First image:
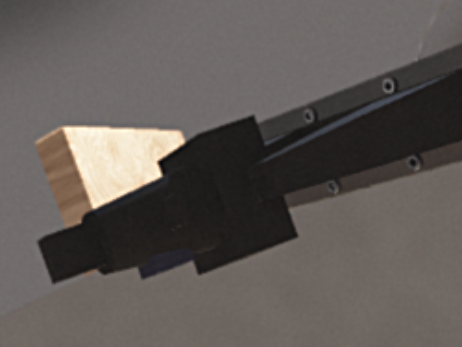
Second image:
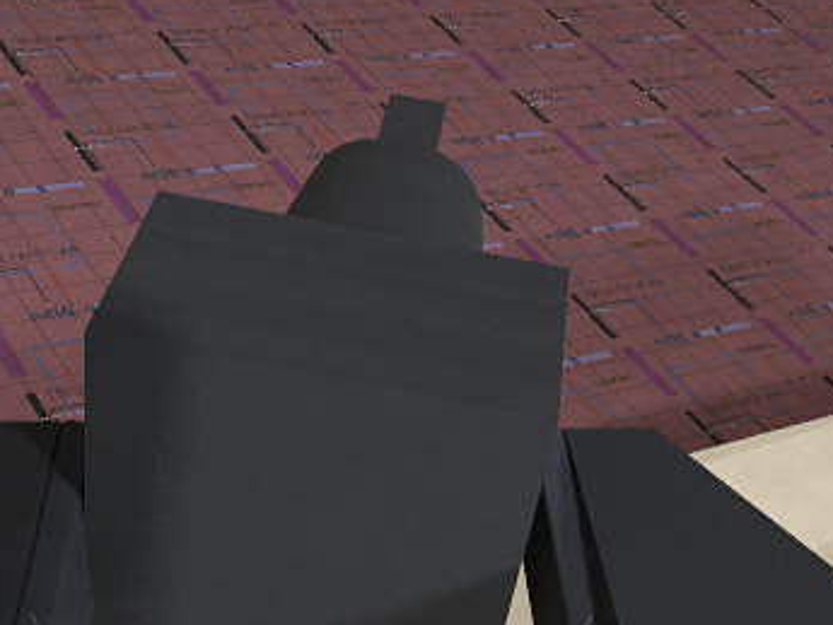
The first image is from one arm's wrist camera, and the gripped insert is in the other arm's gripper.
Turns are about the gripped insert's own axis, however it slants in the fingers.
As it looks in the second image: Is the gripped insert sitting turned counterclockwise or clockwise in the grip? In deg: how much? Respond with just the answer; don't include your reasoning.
clockwise, 6°

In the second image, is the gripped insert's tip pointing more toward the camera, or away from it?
away

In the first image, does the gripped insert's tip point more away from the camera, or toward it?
toward

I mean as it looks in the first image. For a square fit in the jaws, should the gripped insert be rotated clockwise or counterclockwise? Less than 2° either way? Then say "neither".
clockwise
